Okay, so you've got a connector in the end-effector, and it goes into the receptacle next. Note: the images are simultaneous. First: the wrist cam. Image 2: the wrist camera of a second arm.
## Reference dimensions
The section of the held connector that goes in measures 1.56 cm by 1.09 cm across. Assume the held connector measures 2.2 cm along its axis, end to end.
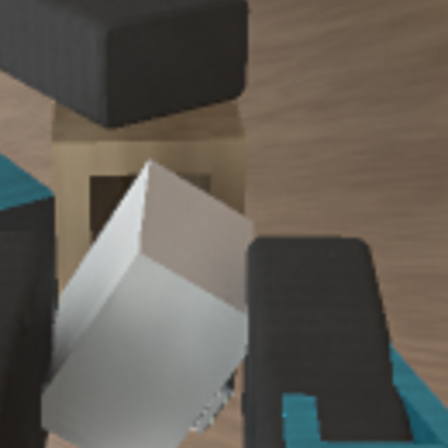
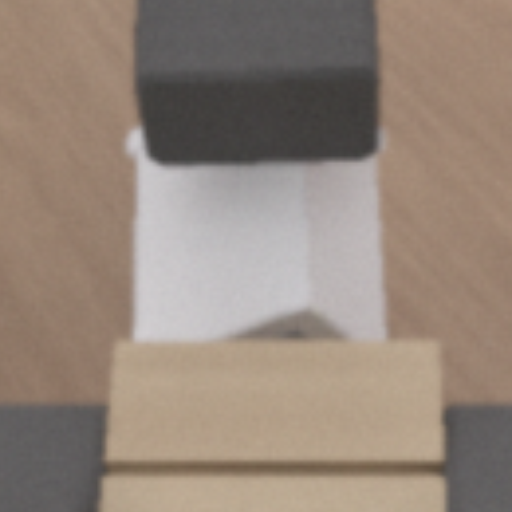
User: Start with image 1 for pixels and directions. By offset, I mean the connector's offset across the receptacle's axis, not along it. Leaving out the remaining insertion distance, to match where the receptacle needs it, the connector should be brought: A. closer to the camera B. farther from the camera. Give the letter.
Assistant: B
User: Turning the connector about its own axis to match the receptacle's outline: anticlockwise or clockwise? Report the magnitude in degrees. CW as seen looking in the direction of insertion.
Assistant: 32° anticlockwise
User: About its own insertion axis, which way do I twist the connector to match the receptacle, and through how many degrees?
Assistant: Counterclockwise, through 32 degrees.
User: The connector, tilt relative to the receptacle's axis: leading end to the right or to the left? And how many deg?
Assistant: 5° right
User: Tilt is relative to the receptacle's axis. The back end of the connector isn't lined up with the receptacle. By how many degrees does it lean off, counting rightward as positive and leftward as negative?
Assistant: -5°
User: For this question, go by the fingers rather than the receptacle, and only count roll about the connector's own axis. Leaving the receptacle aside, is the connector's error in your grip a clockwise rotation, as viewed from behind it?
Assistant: Yes
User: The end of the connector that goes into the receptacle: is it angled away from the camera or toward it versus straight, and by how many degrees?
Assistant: Away from the camera, 3°
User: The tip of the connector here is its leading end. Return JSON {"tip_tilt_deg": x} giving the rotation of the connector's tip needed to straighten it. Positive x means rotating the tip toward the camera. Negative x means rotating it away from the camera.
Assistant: {"tip_tilt_deg": 3}
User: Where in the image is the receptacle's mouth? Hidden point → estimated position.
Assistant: (150, 252)
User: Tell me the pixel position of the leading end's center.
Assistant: (156, 256)
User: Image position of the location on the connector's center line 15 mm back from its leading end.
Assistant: (148, 331)
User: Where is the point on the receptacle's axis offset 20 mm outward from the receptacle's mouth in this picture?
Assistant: (163, 359)
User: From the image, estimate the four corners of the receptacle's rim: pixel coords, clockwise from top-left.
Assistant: (89, 175), (211, 173), (208, 325), (93, 328)
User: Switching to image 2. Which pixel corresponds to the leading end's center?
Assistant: (261, 370)
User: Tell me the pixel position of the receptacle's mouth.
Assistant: (282, 414)
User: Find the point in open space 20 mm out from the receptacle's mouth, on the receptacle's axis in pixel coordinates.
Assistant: (287, 208)
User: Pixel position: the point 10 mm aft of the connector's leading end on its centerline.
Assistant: (259, 258)
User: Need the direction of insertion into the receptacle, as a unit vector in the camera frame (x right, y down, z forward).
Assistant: [0.00, 0.87, -0.49]
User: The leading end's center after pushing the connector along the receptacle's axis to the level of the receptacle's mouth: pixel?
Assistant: (259, 416)
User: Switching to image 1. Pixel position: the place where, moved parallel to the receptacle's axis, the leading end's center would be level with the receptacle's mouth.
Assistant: (153, 236)
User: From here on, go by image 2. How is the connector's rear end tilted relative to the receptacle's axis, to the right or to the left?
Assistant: Left
